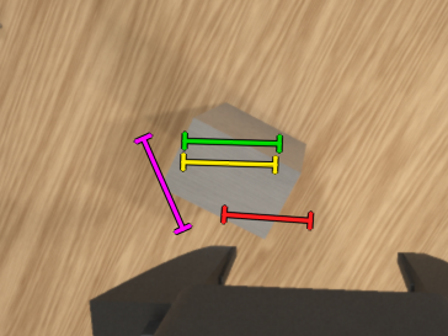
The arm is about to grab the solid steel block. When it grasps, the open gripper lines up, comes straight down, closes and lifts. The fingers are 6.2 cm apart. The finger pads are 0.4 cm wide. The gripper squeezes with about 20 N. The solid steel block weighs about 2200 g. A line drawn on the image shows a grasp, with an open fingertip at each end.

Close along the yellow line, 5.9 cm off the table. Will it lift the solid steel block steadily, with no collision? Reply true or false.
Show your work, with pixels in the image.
Open fingertips: (183, 161) and (275, 164)
Way in: a finger hits the solid steel block at (273, 175).
Answer: false
